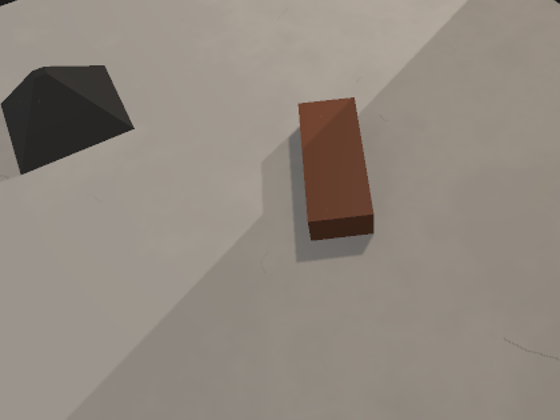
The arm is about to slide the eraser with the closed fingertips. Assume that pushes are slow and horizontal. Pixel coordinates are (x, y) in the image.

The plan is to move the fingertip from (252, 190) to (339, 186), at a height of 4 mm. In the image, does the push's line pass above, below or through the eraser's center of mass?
Below it

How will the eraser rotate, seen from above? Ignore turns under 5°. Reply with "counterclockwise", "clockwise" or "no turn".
counterclockwise
